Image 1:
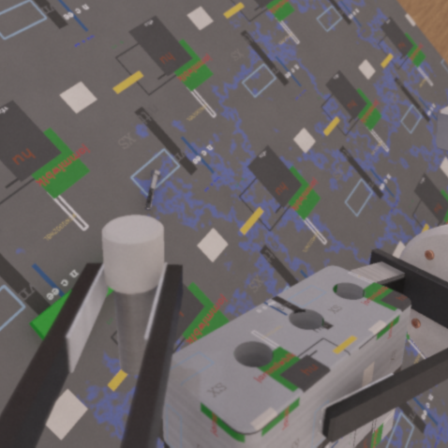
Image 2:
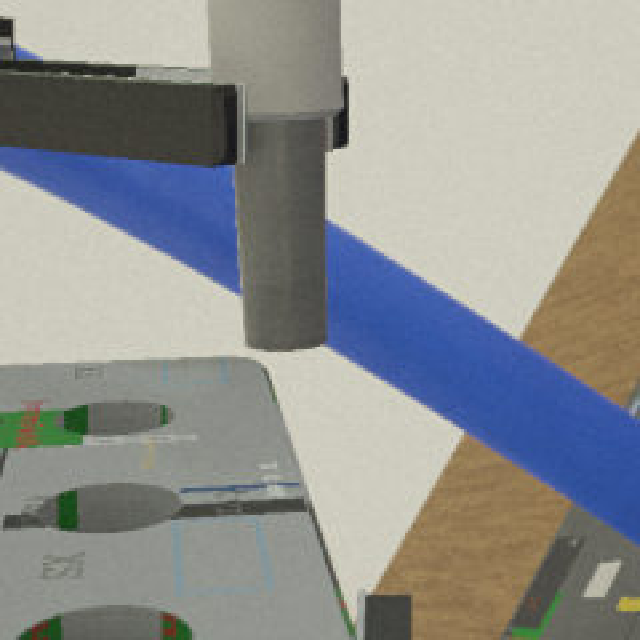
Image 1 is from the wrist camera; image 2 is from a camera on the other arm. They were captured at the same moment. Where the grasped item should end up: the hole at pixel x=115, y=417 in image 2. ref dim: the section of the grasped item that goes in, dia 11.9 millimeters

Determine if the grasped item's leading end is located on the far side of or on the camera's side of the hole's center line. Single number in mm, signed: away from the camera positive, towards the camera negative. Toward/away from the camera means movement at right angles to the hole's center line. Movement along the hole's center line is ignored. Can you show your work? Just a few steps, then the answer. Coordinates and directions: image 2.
Image 2: tip at (286, 342), hole at (115, 417)
Image 1: tip at (138, 362), hole at (253, 353)
Let g be the gap along the axis, d the offset away from image 2's camera, and s the offset to the right in image 2
s ≈ 20.1 mm
In image 2 it looks 8.6 mm out along the axis: 0.96 g + 0.29 d - 0.02 s = 8.6
In image 1 it looks -35.3 mm across the axis (right is positive): -0.69 d - 0.72 s = -35.3
Solving: g = 0.3 mm, d = 30.2 mm
So: 30.2
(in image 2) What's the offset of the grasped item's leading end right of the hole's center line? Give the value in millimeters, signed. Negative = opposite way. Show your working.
Tip at (286, 342), hole at (115, 417)
Gap along the axis ≈ 0.3 mm
Pushed straight in, it lands at (286, 344)
Its miss has a component of 170.8 px right
Scale that way ≈ 8.48 px/mm
Offset = 170.8 / 8.48 = 20.1 mm
So: 20.1
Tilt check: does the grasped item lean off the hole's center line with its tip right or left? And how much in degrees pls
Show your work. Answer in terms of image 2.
Tip at (286, 342)
30 mm back along its center line: (277, 111)
If it were straight, that would be at (284, 111)
The difference has a component of 6.0 px left
At about 7.93 px/mm, that's 6.0 / 7.93 = 0.8 mm
Its back end leans asin(0.8 / 30) = 2° that way, so its tip points right
So: 2 deg right
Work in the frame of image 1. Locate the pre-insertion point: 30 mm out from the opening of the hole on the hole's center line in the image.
(257, 270)
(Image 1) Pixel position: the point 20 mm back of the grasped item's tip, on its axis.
(135, 307)
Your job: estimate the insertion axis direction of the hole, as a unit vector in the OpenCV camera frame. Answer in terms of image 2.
[-0.01, 0.98, 0.19]
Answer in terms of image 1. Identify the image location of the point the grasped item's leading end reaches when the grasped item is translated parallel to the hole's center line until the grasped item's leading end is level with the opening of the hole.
(138, 363)
